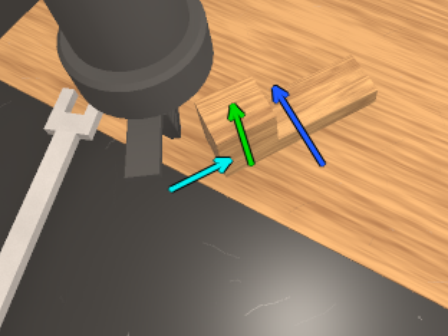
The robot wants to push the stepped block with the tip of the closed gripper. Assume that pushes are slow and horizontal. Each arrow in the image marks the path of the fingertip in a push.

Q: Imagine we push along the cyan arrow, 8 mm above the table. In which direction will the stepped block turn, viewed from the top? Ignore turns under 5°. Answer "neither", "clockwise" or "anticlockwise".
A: neither
